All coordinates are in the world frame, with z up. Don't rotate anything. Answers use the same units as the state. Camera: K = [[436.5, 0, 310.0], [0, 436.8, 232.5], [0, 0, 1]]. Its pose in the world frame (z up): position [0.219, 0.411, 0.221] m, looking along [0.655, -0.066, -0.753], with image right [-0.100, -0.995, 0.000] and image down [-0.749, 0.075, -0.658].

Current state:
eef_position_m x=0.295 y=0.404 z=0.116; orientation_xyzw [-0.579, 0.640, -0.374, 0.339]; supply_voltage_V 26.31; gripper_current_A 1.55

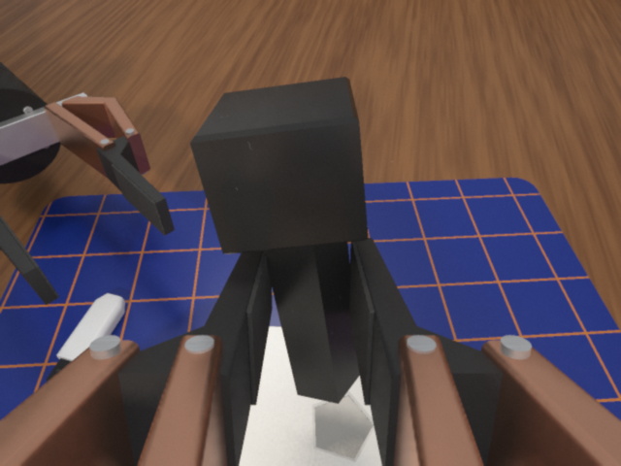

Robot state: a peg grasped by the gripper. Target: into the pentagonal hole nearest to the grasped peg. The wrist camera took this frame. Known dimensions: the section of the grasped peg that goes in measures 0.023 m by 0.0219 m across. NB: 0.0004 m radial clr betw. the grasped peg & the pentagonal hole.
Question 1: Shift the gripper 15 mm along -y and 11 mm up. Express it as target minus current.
x=0.000 y=-0.015 z=0.011
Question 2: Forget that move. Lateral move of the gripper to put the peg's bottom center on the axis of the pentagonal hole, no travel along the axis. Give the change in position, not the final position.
x=-0.007 y=-0.006 z=0.000
